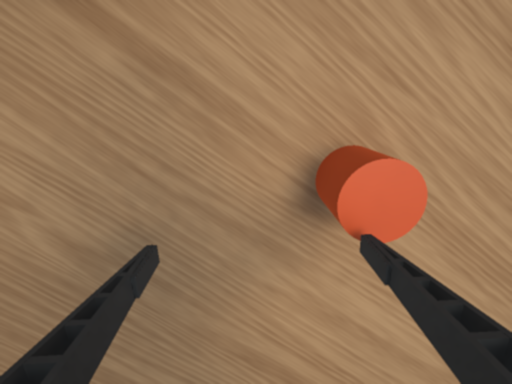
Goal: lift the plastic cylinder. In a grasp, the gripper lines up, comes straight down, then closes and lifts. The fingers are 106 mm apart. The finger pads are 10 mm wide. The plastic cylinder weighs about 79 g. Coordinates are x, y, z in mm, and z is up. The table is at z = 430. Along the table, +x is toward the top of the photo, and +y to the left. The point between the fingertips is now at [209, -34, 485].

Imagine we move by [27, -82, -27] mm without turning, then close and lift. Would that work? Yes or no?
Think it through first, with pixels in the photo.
Open fingertips: [306, 188] and [482, 179]
Their height above the table: 28 mm
Way in: clear.
The fingers overlap it by 21 mm from their tips.
Width at the pads: 47 mm
Once gripped, the pads press on it head-on.
Weight: about 79 g
Center of mass: [363, 189], 4 mm horizontally from the middle of where it's gripped
The pads can hold that.
Answer: Yes

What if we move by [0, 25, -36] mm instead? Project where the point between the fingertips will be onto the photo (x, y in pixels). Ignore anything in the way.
[219, 221]
